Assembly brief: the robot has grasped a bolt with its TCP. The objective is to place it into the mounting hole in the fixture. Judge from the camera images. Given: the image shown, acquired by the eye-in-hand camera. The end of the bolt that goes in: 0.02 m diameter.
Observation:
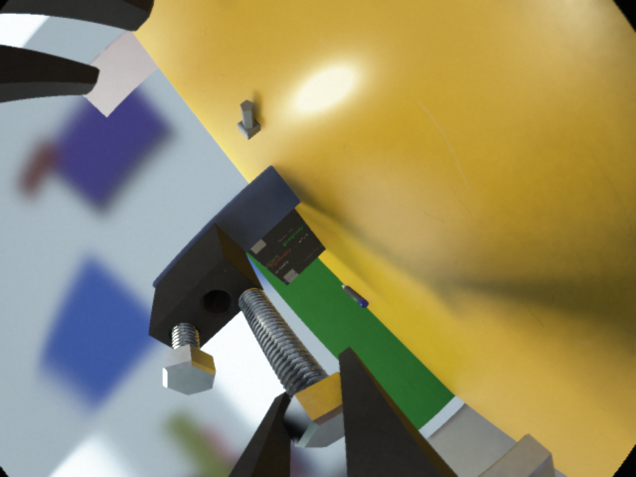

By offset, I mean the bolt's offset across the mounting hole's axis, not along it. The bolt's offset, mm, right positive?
23 mm
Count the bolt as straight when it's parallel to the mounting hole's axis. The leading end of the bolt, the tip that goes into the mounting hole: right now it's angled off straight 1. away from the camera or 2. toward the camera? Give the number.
1
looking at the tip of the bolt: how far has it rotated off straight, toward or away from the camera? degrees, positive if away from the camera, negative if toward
+4°
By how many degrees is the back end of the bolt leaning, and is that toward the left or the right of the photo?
4°, toward the right.
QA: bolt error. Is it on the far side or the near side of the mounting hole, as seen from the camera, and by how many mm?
Far side, 3 mm
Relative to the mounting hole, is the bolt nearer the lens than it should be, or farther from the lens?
Farther
